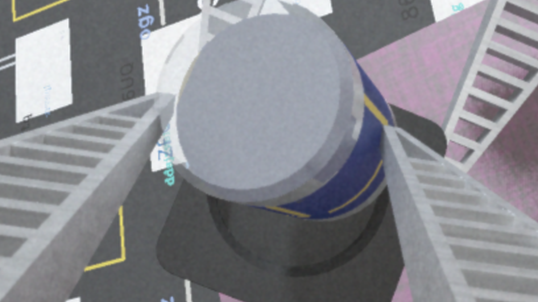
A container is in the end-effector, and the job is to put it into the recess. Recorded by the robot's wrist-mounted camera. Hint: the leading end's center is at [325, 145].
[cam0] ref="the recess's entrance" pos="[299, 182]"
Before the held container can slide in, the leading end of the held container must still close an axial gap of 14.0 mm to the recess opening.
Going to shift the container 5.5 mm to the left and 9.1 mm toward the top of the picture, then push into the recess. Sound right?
No. That move goes the wrong way. Tilt the container's back end 20° to the right and 6° toward the bottom of the picture, pivoting on its leading end. Shift the container 5.5 mm to the left and 9.1 mm toward the bottom of the picture. Then slide it straight in.
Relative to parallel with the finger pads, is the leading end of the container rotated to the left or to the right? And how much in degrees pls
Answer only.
right, 19°
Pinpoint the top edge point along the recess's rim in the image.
[300, 98]
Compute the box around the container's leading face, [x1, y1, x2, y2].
[261, 79, 392, 213]
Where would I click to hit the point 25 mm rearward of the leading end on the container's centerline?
[297, 126]
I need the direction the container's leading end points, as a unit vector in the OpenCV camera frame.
[0.23, 0.23, 0.95]
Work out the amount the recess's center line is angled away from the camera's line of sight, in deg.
3°
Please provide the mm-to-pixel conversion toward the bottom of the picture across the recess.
3.8
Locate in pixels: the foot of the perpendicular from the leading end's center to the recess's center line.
[302, 181]
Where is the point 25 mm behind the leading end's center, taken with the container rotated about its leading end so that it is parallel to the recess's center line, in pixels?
[336, 138]
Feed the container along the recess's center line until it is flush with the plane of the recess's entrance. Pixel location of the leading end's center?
[320, 148]
